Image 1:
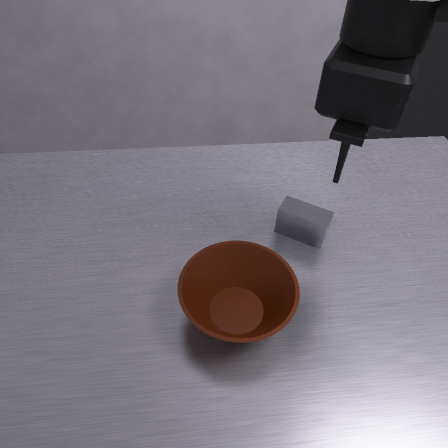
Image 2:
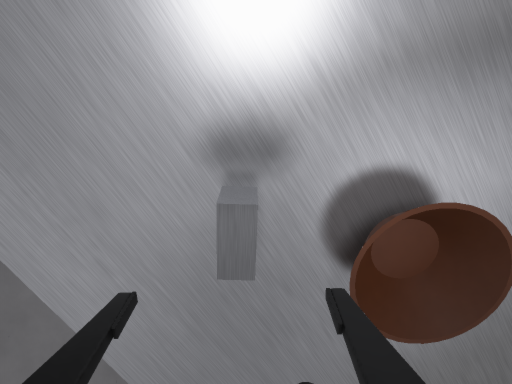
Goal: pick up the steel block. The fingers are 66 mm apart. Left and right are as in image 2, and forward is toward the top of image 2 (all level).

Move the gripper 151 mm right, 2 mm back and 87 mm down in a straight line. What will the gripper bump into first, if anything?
The bowl
